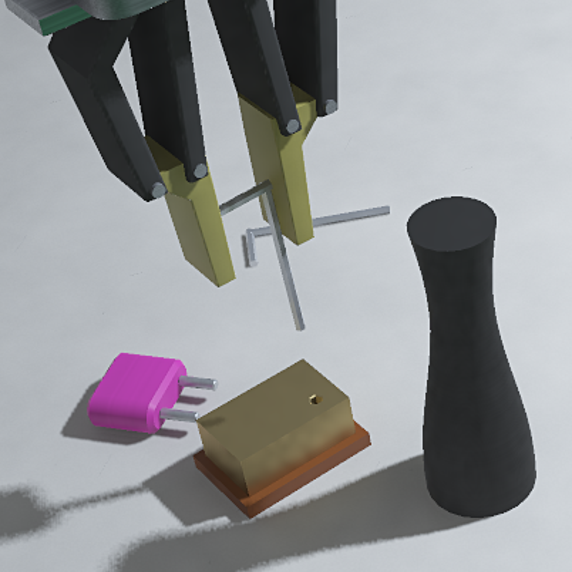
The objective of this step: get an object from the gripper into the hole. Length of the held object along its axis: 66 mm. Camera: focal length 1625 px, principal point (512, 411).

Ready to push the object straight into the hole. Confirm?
Yes. It's lined up and straight, so push it straight in.
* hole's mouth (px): (315, 399)
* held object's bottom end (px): (300, 328)
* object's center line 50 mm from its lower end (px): (273, 218)
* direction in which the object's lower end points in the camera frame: [0.10, 0.70, 0.70]
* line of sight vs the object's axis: 50°
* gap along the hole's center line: 35.0 mm
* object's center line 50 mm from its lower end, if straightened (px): (277, 216)
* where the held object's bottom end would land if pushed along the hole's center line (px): (315, 399)
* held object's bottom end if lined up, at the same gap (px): (301, 328)
